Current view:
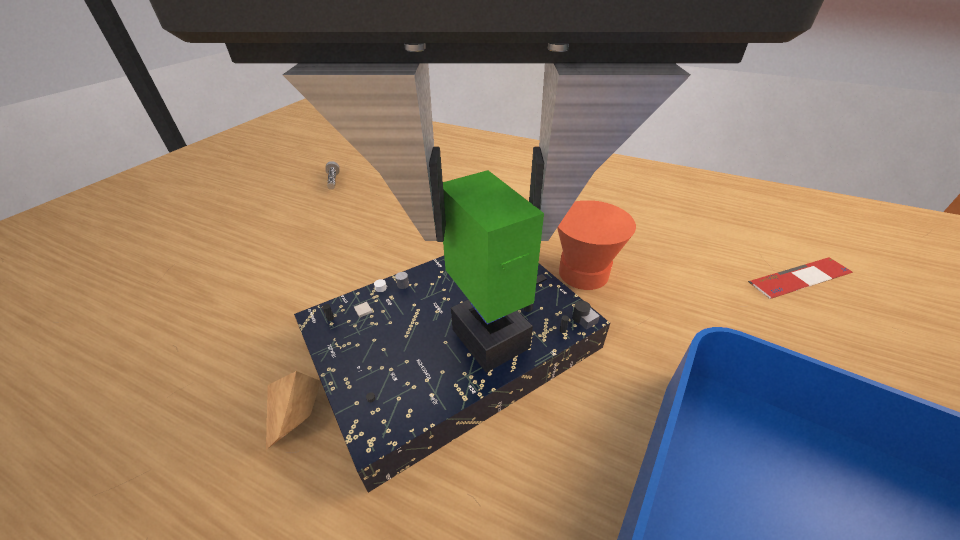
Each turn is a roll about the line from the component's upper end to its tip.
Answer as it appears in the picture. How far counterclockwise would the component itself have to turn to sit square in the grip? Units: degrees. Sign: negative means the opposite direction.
-31
